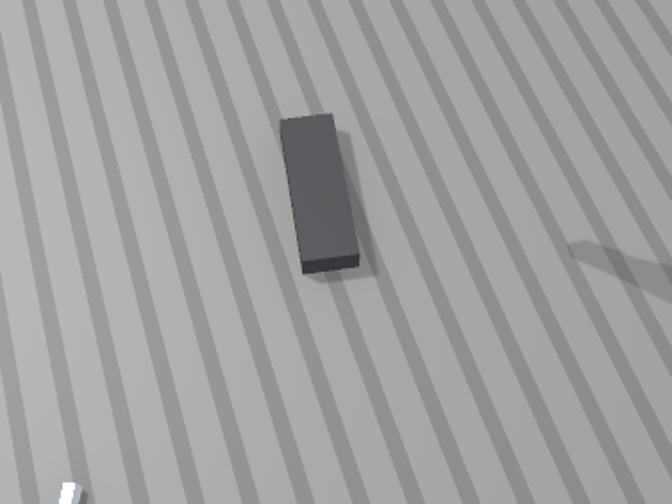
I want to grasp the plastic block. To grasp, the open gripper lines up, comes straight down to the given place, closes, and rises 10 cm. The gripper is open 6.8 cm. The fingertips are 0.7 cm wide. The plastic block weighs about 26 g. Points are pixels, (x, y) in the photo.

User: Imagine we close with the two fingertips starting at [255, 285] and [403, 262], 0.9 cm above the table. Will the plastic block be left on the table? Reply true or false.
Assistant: true
